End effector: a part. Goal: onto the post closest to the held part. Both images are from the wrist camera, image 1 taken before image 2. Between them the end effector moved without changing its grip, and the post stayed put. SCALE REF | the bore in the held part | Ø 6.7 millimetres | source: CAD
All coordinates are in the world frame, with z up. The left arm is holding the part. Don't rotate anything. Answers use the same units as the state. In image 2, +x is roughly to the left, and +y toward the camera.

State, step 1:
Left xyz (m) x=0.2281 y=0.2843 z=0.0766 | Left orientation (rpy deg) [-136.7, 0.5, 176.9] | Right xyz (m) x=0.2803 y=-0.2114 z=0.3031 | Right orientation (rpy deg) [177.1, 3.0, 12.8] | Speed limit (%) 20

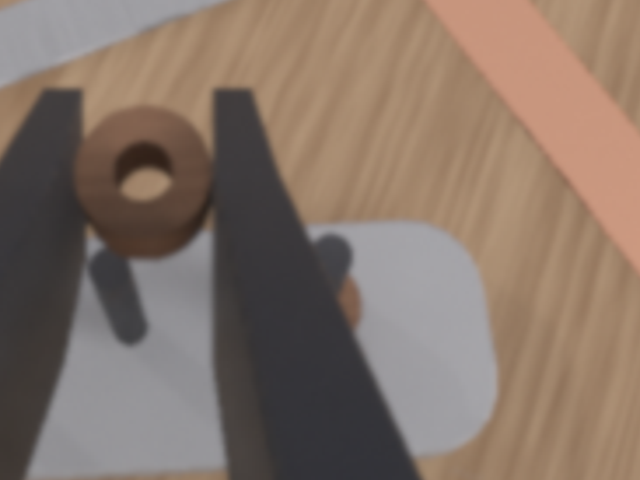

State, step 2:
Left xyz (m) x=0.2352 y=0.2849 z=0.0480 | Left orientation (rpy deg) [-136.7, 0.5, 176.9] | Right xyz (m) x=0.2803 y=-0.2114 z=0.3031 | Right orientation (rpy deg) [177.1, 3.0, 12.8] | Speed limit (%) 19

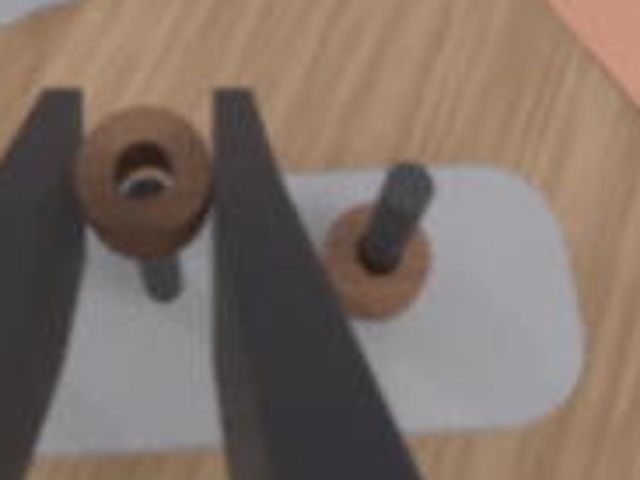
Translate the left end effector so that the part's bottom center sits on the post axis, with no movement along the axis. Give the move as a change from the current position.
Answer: x=0.0001 y=0.0001 z=0.0000
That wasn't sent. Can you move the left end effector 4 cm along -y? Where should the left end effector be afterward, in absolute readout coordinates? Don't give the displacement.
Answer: x=0.2352 y=0.2449 z=0.0480
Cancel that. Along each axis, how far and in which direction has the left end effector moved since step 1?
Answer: x=0.0071 y=0.0006 z=-0.0286
